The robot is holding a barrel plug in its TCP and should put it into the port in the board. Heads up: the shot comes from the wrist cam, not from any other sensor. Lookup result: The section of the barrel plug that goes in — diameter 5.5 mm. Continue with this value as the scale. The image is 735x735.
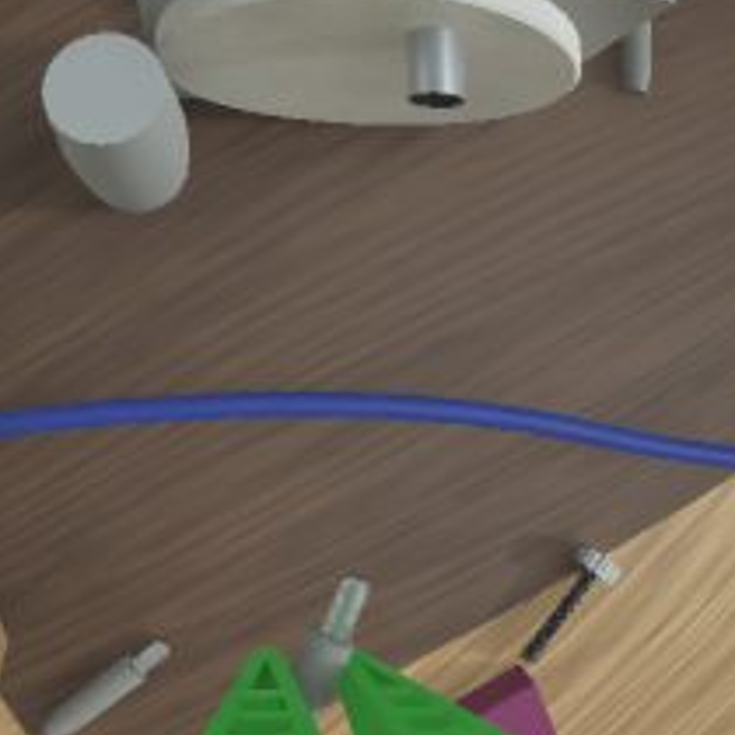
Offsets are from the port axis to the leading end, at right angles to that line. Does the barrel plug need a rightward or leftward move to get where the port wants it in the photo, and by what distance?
Rightward, 10 mm
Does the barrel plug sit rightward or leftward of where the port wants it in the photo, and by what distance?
Leftward, 10 mm
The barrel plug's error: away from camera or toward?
Toward the camera.
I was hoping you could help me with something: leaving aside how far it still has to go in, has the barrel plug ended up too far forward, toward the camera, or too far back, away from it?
forward
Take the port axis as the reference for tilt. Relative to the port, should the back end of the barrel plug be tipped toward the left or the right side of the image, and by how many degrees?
Toward the right side, 18 degrees
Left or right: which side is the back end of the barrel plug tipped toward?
Left
